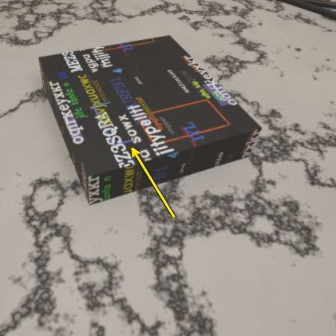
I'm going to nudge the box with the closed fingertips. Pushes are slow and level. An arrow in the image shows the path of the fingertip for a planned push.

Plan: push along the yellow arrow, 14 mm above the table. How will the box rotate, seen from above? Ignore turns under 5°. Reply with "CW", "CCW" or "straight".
CW
